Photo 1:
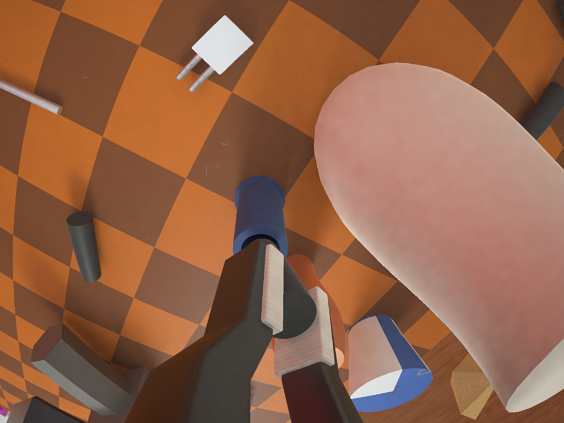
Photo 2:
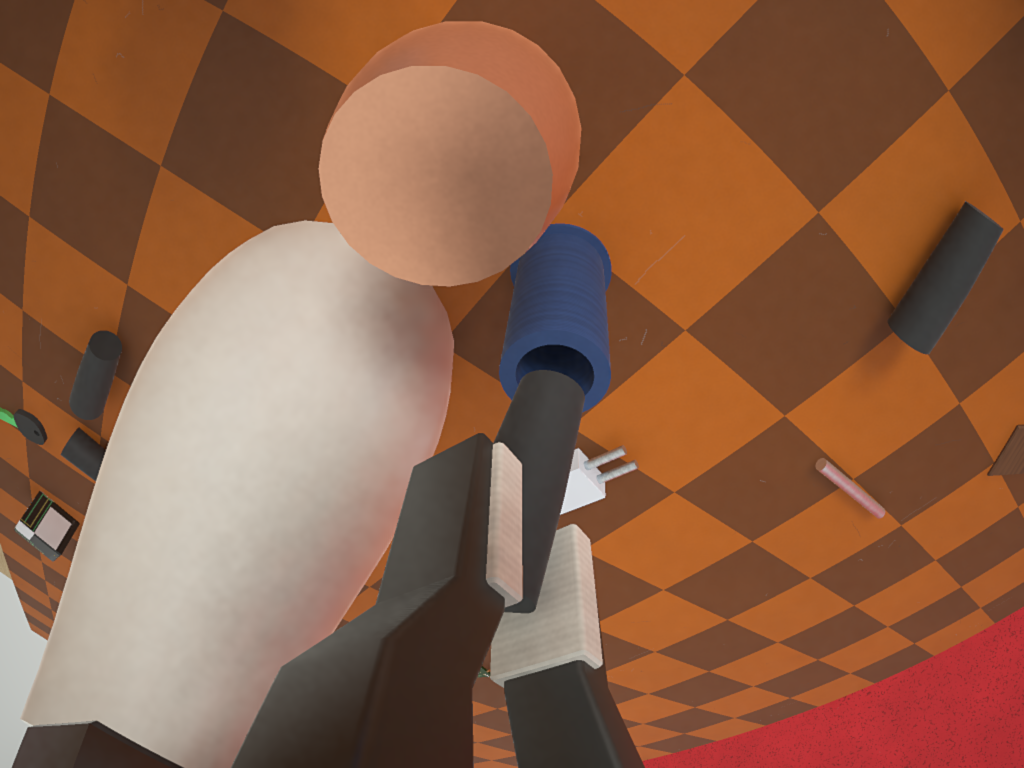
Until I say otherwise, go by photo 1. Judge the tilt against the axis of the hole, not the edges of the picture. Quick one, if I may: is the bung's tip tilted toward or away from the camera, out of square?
Away
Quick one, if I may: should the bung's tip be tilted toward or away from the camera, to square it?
Toward
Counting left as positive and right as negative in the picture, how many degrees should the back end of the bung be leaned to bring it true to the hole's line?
10°
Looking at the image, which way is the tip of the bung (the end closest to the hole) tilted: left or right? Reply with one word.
left
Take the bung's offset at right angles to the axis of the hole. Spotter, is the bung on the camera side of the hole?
Yes
